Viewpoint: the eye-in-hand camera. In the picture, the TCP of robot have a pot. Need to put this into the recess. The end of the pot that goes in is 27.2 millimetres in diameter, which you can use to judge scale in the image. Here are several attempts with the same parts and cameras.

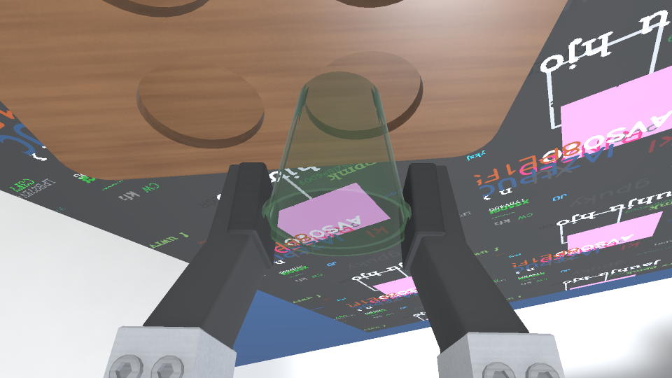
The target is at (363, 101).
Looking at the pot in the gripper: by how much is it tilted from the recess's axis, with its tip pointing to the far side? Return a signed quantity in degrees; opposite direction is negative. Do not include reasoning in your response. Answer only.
-1
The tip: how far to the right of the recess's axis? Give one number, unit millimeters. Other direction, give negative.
-8

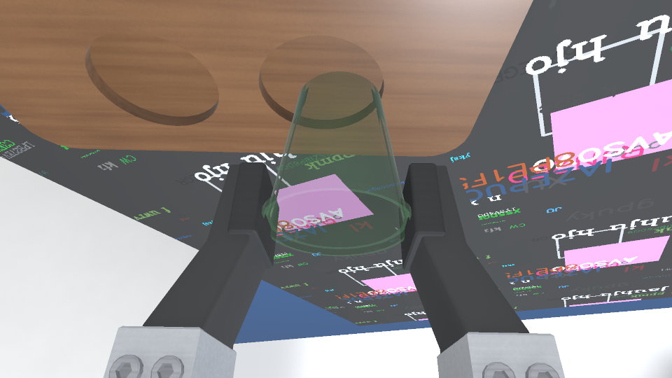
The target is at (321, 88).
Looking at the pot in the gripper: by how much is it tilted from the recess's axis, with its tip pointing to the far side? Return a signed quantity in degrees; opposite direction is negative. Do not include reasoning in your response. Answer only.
0
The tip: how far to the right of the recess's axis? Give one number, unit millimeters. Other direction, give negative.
6

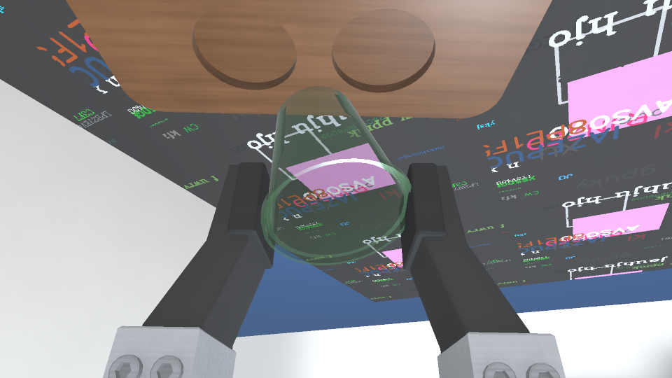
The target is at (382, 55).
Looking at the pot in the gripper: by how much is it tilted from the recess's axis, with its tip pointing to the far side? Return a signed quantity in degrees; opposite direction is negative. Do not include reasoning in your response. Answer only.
14
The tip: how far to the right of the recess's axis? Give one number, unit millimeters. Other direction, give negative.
-24

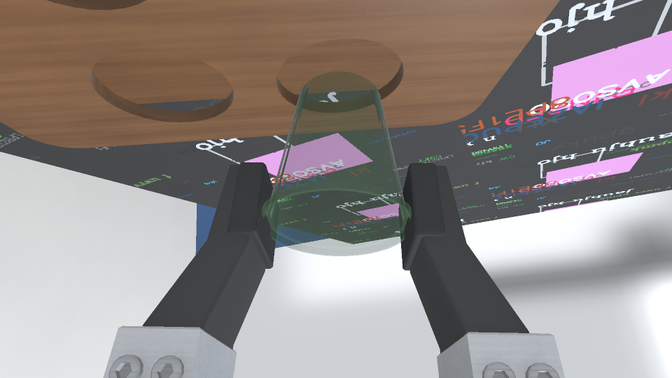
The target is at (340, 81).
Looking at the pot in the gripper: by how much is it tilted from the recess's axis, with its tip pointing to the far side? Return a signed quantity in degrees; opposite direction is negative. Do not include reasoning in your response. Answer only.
14
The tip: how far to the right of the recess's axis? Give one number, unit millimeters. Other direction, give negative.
-1
